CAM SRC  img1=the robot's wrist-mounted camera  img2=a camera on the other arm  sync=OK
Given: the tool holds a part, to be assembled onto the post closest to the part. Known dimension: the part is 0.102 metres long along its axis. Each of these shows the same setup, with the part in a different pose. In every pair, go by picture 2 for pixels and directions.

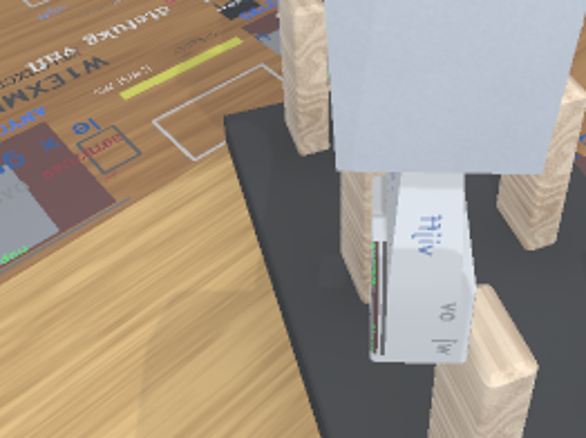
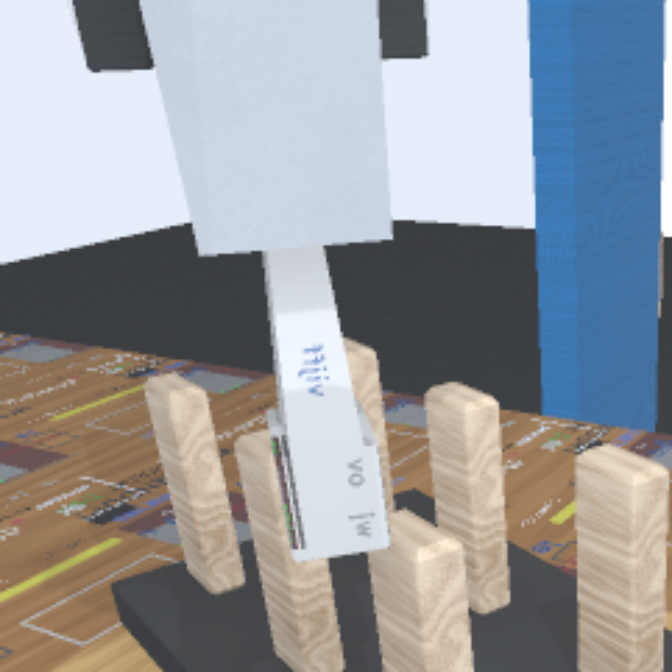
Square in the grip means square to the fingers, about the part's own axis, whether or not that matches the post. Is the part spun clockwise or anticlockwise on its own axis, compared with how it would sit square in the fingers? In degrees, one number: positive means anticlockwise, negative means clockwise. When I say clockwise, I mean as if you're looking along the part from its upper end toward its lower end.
0

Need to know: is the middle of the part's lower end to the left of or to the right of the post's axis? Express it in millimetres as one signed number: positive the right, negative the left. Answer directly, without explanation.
-15.4
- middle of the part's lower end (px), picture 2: (334, 525)
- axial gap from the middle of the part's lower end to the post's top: 0.1 mm

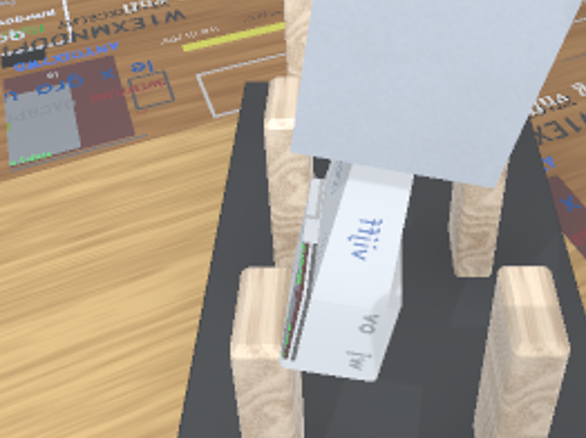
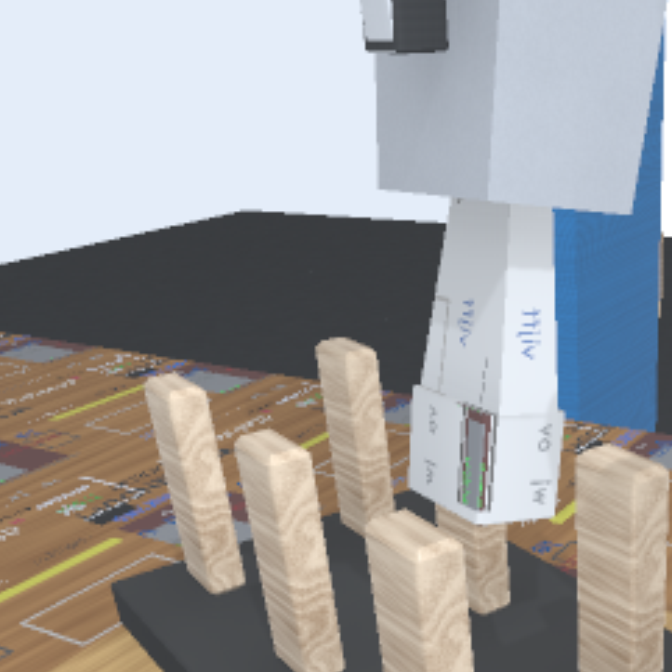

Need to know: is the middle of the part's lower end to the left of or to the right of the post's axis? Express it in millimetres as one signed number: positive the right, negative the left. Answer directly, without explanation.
14.4
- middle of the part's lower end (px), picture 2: (479, 501)
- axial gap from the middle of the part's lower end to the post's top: 2.4 mm

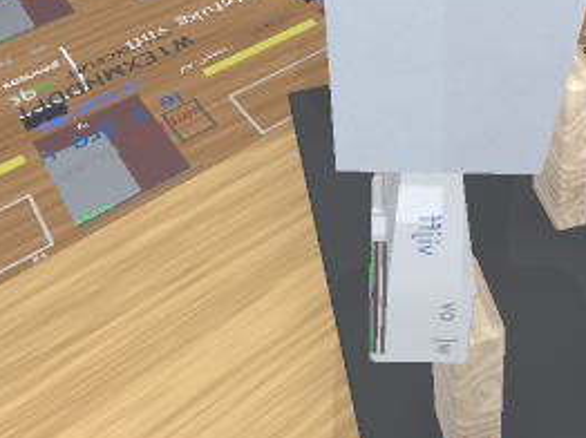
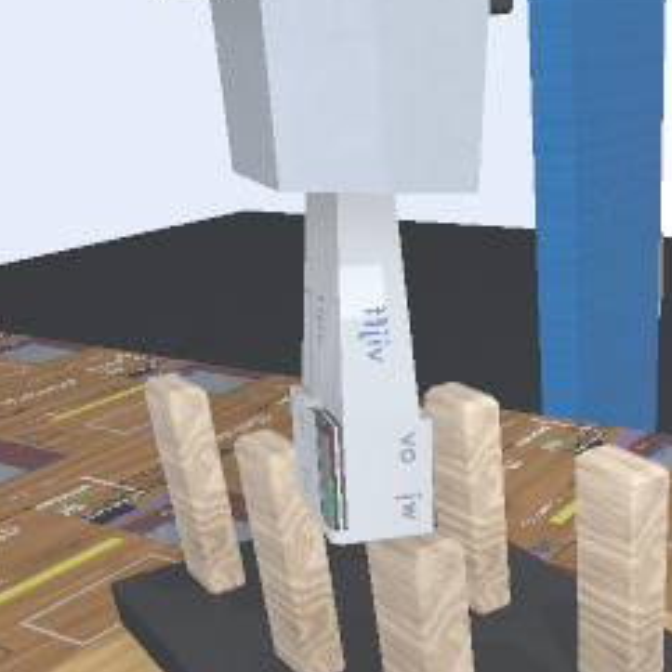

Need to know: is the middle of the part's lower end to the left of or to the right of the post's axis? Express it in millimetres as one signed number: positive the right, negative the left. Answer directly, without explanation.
-9.0
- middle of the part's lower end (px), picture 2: (363, 512)
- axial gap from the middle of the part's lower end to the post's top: 8.6 mm
